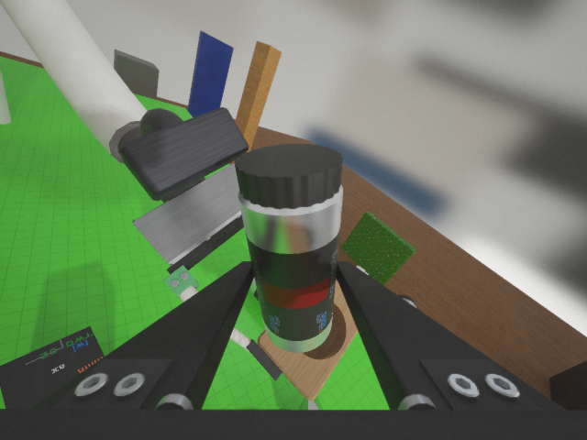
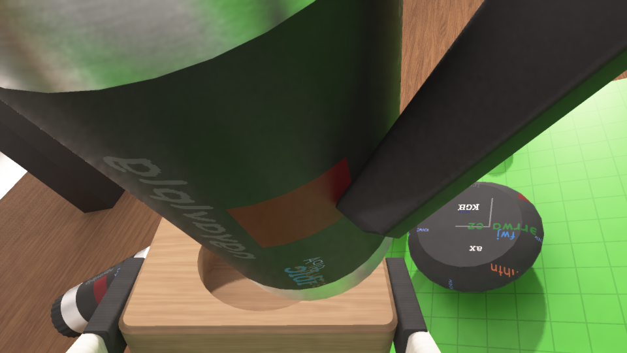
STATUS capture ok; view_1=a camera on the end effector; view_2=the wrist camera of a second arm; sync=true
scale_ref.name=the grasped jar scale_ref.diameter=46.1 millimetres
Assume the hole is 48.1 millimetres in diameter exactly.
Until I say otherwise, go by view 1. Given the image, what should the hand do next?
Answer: Swing the grasped jar's tail end 10° right and 25° toward the bottom of the picture, pivoting on its leading end. Shift the grasped jar 23 mm right. Then push it straight in.
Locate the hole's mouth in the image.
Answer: [318, 325]
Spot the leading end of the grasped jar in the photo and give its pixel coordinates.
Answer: [297, 319]
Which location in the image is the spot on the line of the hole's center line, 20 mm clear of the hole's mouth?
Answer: [324, 322]
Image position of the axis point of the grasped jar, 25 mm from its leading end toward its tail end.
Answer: [296, 295]
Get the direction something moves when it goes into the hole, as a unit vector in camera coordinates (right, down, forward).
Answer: [-0.14, 0.52, 0.84]
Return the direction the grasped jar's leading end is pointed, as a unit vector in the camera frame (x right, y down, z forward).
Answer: [0.05, 0.84, 0.54]
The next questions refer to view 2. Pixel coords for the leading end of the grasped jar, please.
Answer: [310, 215]
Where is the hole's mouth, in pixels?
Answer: [266, 252]
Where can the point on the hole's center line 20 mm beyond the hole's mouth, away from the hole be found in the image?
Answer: [263, 211]
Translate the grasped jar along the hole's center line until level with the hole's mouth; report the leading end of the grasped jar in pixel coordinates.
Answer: [309, 291]
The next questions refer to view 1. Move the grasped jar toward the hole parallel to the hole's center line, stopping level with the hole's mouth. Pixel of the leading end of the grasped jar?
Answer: [291, 325]
